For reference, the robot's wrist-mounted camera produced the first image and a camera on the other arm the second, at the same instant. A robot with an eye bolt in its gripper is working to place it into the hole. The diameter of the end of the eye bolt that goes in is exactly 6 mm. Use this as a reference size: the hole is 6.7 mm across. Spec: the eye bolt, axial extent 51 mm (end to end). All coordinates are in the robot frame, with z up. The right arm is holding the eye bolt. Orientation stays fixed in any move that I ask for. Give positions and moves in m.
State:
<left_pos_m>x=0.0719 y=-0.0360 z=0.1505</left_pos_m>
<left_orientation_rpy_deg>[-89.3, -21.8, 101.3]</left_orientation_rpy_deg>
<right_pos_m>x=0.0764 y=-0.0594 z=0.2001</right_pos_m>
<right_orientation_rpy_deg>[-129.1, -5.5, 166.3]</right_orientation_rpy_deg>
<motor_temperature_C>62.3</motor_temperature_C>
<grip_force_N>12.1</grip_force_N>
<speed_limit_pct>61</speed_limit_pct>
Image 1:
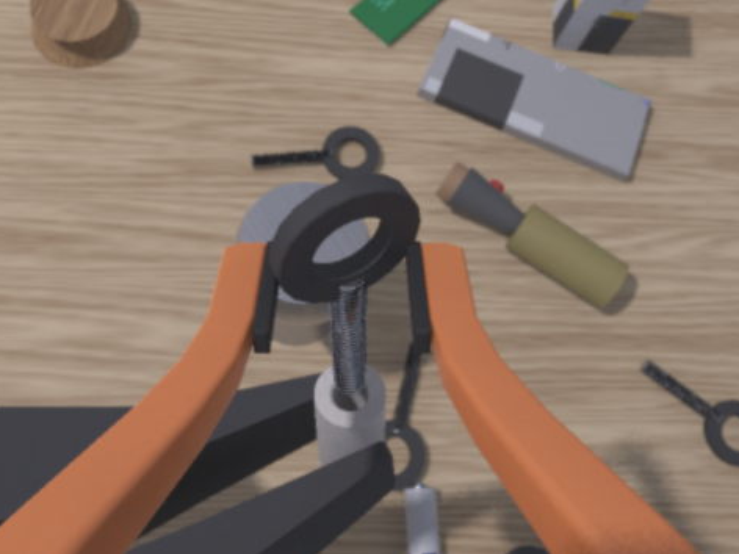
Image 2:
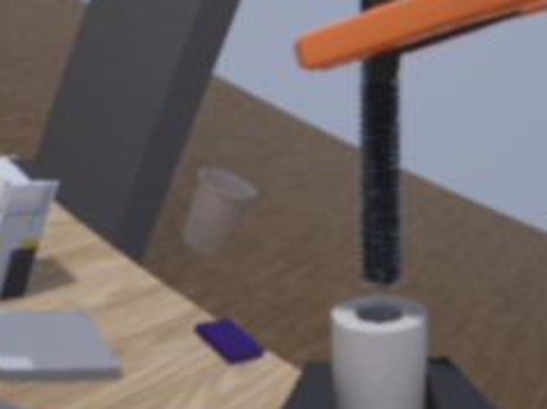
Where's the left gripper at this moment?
x=0.0719 y=-0.0360 z=0.1505

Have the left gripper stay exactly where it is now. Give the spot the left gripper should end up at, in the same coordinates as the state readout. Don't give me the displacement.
x=0.0719 y=-0.0360 z=0.1505
